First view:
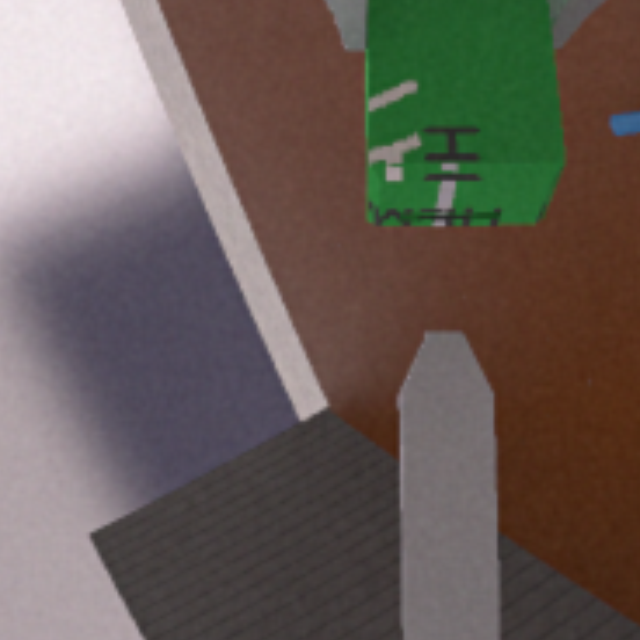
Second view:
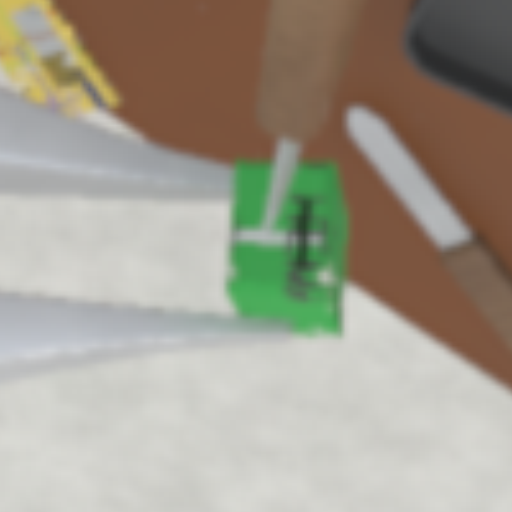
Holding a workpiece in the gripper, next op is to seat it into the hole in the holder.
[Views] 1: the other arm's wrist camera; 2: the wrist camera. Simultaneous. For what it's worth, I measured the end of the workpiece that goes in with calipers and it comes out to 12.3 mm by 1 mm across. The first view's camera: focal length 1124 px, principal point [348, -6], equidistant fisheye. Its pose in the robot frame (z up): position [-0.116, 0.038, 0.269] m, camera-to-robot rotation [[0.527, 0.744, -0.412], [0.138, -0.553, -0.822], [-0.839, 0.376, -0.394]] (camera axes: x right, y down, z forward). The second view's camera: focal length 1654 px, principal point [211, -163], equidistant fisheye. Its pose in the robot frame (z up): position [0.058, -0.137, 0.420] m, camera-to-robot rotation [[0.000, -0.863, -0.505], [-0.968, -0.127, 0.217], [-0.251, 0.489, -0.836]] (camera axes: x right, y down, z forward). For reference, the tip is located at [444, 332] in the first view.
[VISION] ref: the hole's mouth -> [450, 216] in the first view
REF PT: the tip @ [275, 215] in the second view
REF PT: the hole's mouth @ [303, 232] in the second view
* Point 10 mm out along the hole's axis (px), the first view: [452, 286]
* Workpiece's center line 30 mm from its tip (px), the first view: [450, 567]
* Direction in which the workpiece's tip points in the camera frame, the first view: [-0.01, -0.91, 0.43]
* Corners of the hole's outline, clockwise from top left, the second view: [299, 196], [311, 196], [307, 269], [294, 268]
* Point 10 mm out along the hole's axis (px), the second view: [298, 218]
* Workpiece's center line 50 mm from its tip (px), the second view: [295, 121]
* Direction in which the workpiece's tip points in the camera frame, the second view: [-0.02, 0.47, 0.88]
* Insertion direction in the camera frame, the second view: [0.13, 0.47, 0.87]
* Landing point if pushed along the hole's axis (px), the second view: [285, 240]
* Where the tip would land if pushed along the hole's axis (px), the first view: [440, 207]
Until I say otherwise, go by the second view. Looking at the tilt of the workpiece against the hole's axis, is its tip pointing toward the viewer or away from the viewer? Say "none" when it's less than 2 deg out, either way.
Away
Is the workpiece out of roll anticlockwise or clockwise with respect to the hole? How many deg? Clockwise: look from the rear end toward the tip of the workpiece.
Clockwise, 17.2 deg
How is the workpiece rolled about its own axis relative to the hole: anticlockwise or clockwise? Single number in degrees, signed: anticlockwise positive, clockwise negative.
-17.2
